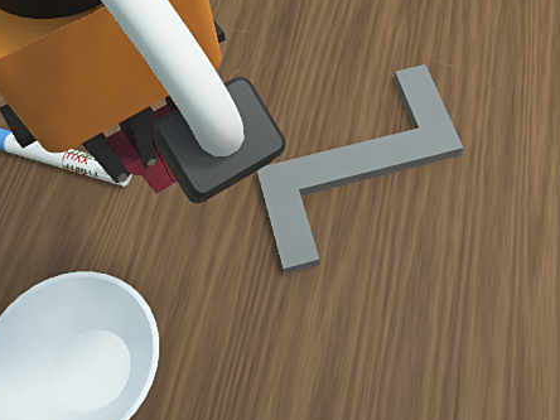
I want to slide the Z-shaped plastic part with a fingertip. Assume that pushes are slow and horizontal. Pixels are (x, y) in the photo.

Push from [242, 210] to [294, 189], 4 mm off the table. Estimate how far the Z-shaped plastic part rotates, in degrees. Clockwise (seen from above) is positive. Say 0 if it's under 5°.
0
